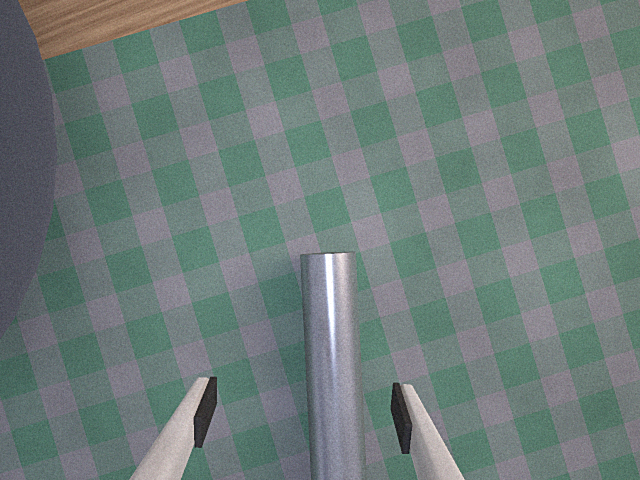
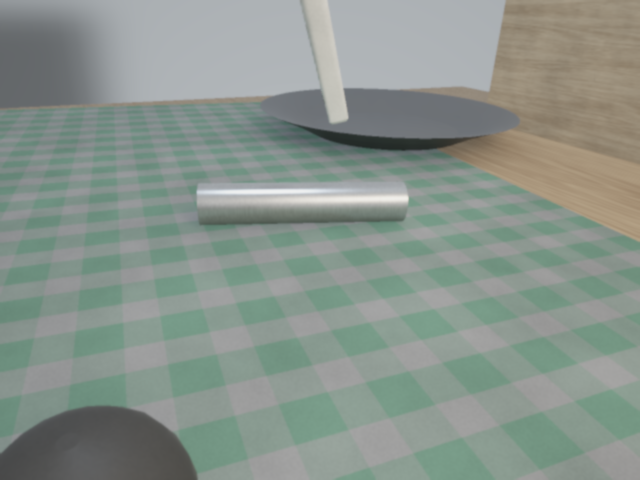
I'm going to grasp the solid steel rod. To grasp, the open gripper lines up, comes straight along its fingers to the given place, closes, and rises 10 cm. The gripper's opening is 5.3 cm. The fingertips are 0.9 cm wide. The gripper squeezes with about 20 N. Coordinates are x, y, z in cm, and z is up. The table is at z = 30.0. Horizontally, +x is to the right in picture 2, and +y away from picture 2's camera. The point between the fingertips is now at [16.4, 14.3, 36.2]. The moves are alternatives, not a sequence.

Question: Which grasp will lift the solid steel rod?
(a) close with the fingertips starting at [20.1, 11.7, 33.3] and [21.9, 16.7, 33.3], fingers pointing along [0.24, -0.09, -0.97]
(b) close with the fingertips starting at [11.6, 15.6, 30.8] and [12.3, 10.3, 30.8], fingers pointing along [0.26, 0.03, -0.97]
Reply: (b)

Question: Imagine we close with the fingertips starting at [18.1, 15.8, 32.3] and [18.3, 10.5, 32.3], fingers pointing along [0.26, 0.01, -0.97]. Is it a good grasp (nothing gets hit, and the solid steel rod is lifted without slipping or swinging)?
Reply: No.

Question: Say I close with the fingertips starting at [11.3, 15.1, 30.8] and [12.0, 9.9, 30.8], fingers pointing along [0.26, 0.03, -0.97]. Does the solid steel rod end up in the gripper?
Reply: Yes.

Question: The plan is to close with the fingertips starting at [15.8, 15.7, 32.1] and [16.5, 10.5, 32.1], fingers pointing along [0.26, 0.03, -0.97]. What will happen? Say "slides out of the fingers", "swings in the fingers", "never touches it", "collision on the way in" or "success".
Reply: slides out of the fingers

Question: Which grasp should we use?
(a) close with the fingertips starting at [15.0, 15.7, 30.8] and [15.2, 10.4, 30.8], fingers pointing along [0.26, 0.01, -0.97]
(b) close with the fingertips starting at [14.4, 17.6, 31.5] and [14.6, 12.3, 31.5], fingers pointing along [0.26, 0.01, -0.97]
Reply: (a)
